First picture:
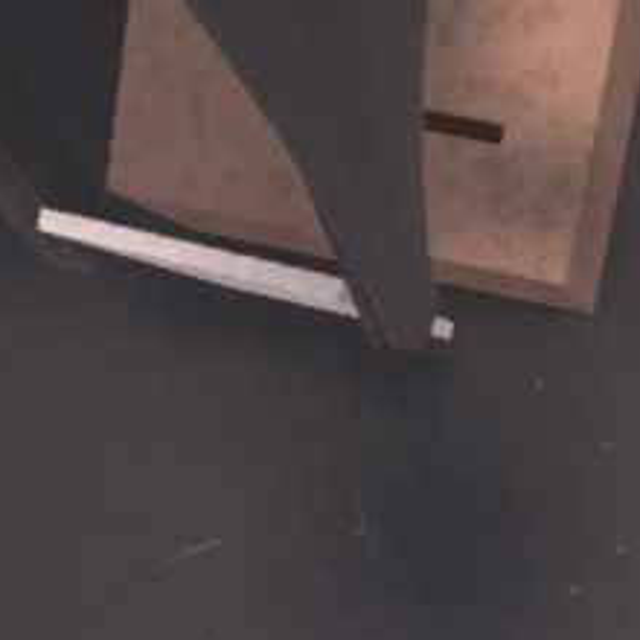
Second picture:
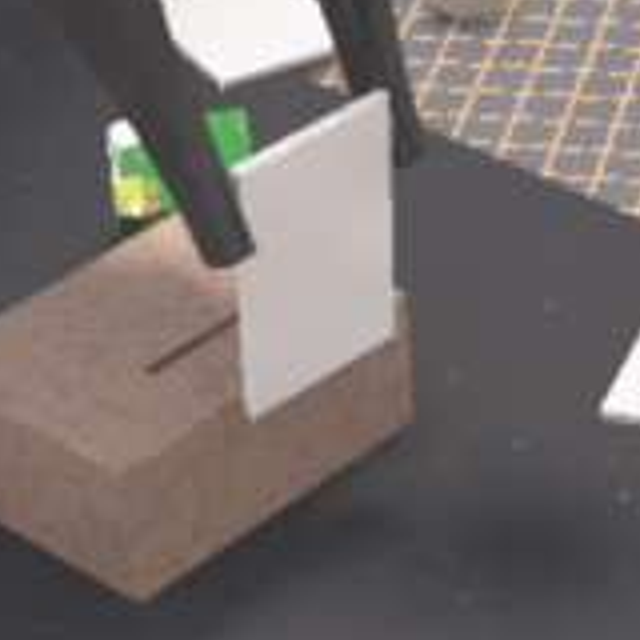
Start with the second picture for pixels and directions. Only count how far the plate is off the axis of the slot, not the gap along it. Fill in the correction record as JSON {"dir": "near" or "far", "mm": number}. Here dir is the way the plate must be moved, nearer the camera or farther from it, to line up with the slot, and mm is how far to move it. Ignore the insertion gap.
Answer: {"dir": "far", "mm": 22.8}

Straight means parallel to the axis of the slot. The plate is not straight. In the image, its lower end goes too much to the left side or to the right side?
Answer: left

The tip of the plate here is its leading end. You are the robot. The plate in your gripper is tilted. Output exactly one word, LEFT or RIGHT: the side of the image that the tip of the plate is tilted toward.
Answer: LEFT

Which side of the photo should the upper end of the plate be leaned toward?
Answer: The left.

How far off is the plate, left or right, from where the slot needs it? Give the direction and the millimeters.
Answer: 18.4 mm right
